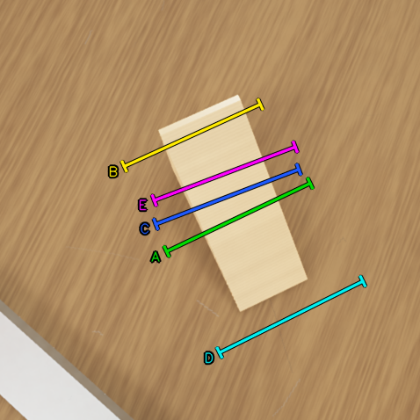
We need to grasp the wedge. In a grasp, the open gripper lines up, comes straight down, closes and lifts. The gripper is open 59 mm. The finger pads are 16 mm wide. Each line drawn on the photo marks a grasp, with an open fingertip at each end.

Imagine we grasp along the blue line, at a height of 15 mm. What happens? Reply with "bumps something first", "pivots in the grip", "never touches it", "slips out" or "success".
success
